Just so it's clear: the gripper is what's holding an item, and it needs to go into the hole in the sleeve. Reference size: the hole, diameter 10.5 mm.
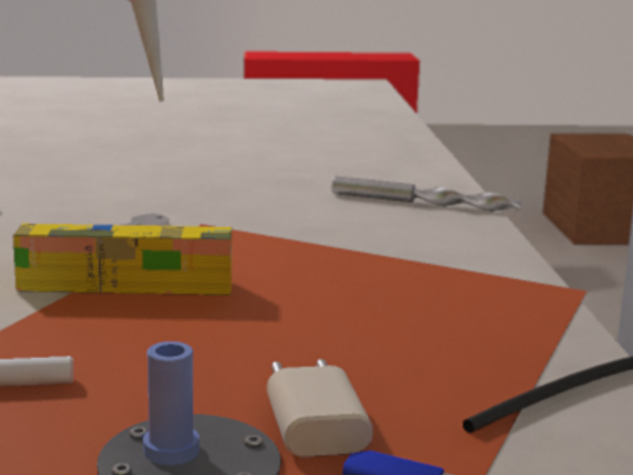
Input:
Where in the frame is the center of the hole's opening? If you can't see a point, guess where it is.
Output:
[170, 350]
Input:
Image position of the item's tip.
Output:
[161, 101]
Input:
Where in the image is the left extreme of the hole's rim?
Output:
[155, 350]
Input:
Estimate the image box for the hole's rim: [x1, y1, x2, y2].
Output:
[155, 344, 185, 356]
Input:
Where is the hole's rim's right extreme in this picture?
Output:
[185, 350]
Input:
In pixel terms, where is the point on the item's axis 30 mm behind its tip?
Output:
[145, 9]
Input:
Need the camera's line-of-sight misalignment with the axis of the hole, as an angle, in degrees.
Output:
65.2°
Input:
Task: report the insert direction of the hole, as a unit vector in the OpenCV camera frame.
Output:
[-0.01, 0.96, 0.29]
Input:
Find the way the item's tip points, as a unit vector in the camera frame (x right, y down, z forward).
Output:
[0.15, 0.94, 0.31]
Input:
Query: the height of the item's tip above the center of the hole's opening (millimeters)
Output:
88.3 mm
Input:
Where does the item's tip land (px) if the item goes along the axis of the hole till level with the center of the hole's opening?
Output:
[165, 349]
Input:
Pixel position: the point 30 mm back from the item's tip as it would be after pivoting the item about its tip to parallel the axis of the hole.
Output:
[160, 7]
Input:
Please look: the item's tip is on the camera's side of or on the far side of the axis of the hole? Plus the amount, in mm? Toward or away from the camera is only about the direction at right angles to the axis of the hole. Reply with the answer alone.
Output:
Far side, 1.1 mm
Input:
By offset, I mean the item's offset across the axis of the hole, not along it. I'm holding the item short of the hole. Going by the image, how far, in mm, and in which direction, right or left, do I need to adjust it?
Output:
1.7 mm, right
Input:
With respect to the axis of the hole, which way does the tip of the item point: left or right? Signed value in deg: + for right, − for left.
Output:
9.3
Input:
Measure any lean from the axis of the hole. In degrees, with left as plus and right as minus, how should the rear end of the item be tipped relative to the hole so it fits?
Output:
-9.3°
